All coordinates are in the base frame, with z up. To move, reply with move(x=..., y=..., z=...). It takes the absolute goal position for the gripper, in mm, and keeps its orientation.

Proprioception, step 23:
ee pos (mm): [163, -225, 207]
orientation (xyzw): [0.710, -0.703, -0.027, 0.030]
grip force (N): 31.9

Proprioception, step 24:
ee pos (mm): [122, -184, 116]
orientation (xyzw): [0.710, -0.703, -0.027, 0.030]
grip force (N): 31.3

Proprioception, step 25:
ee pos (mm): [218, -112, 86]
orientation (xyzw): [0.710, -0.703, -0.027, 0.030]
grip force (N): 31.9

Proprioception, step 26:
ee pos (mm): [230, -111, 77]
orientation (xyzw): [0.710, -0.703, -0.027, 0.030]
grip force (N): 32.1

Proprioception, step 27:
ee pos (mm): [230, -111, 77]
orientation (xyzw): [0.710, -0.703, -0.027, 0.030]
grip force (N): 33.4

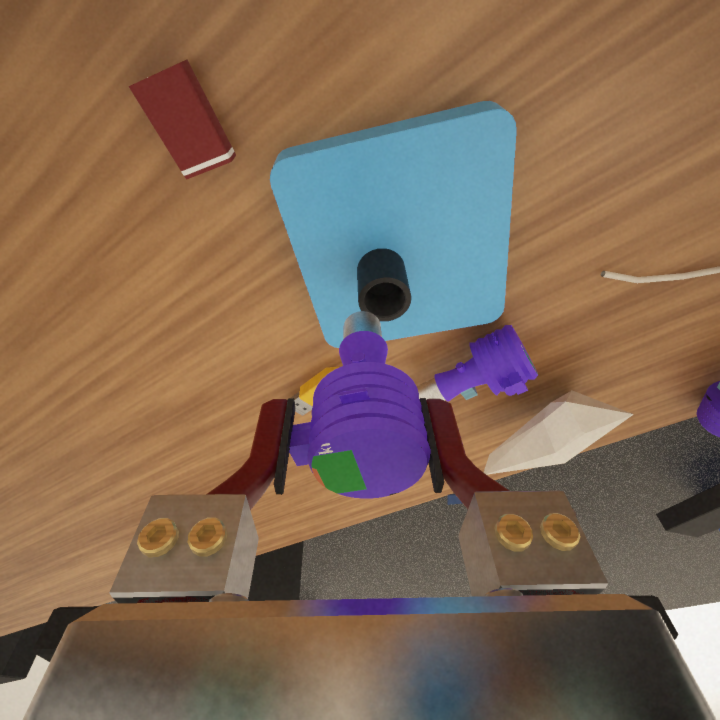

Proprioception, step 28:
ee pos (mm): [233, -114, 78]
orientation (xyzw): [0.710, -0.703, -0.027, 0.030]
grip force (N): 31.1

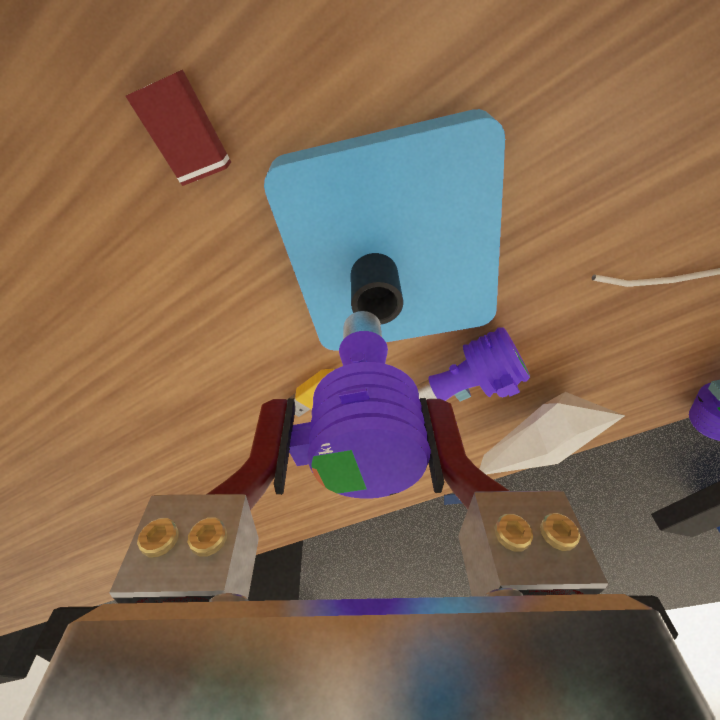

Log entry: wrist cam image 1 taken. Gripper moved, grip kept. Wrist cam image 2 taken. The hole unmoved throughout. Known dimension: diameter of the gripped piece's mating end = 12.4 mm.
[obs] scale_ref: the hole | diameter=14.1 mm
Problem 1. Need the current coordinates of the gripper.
[233, -114, 78]

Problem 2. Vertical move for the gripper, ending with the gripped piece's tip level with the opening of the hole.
move(x=233, y=-114, z=67)

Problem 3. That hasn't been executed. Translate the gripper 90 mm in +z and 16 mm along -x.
move(x=217, y=-114, z=168)
